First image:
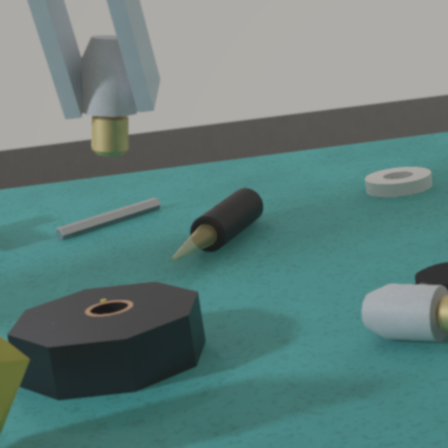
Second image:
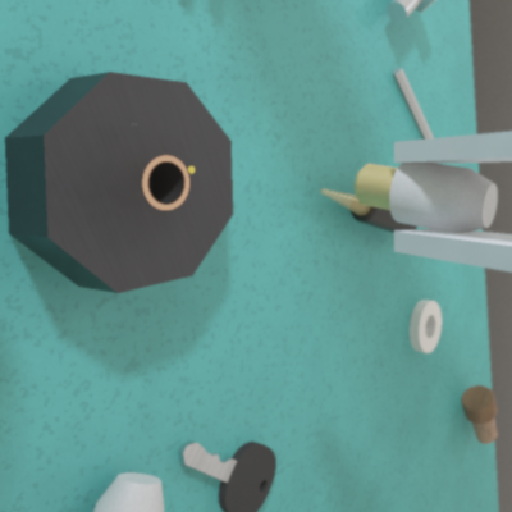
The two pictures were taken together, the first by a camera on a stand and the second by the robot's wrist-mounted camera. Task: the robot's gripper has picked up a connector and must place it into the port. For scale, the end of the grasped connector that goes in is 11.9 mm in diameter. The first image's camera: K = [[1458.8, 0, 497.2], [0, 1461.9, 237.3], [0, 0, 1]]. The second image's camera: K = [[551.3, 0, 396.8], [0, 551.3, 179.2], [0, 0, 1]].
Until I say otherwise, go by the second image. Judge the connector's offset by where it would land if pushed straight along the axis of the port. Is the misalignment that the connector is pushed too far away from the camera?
Yes
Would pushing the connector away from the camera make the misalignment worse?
Yes
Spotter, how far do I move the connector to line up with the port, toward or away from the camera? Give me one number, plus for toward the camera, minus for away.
+32.3 mm
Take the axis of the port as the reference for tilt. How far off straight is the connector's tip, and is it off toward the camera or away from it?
3°, toward the camera
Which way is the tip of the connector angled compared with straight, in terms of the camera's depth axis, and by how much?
Toward the camera, 3°
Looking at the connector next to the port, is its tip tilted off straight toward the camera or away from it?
Its tip is tilted off toward the camera.
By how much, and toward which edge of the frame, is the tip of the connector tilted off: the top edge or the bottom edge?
8° toward the top edge
